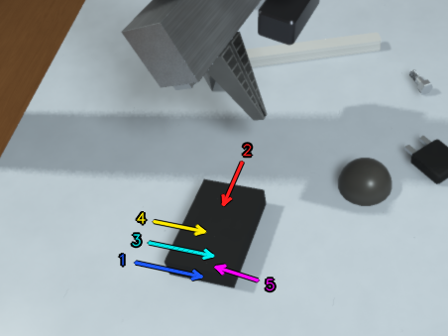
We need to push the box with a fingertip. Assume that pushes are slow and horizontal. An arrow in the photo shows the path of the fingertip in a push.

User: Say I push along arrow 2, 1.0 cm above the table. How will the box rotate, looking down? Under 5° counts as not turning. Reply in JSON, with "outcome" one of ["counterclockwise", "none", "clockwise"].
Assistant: {"outcome": "none"}
